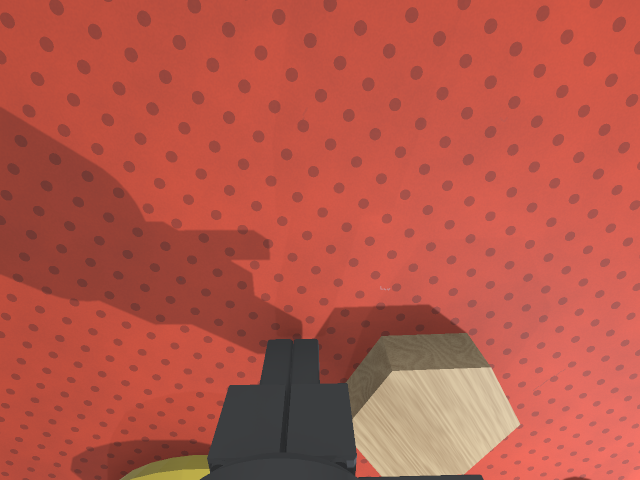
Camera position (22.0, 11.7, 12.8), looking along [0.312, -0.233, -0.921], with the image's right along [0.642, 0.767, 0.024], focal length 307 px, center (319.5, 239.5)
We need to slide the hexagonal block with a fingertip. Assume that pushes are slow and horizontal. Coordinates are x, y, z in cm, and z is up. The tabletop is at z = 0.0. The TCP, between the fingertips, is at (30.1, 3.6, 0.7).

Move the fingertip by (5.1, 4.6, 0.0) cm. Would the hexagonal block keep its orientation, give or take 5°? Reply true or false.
false

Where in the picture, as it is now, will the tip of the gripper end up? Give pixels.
(424, 368)

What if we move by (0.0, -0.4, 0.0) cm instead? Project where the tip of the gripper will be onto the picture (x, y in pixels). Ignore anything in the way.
(288, 359)
